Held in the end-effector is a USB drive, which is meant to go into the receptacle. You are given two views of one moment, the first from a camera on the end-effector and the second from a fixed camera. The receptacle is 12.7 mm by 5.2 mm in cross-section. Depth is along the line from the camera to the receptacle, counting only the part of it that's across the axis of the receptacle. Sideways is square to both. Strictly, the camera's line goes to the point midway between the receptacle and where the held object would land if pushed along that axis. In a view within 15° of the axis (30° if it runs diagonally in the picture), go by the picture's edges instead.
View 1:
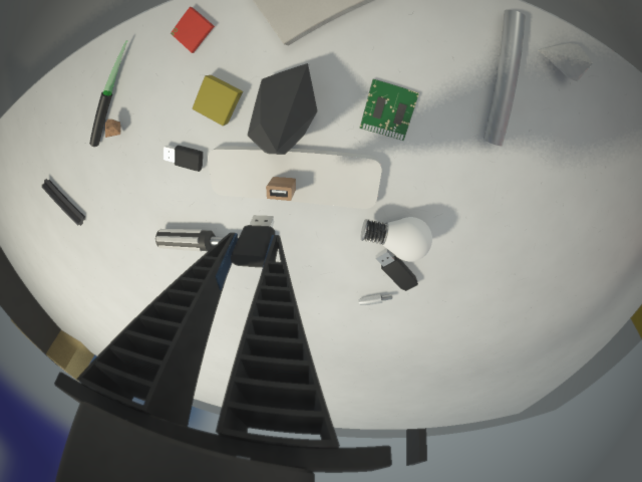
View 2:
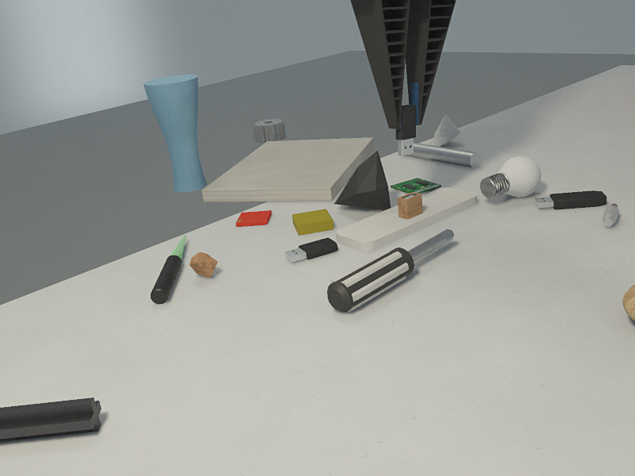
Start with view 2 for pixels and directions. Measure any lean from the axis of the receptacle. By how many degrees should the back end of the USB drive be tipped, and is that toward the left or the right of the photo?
4°, toward the left.
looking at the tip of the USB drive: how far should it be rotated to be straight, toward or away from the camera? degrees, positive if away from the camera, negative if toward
+4°
